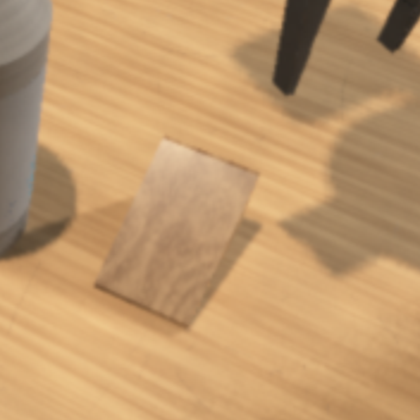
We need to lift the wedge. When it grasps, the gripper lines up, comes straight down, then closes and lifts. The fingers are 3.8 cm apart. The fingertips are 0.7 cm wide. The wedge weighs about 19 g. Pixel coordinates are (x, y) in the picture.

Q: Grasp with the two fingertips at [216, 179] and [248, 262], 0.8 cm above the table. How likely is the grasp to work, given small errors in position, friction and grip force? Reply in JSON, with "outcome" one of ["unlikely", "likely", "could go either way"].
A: {"outcome": "unlikely"}
